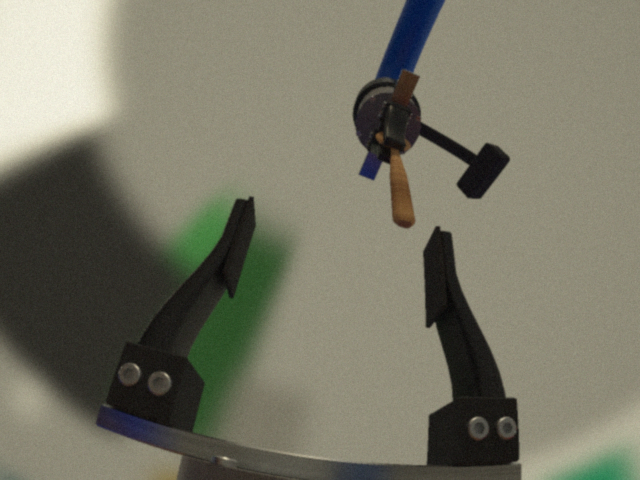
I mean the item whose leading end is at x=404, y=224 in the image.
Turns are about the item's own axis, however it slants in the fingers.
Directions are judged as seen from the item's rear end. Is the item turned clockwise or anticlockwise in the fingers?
clockwise

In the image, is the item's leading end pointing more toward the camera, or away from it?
toward
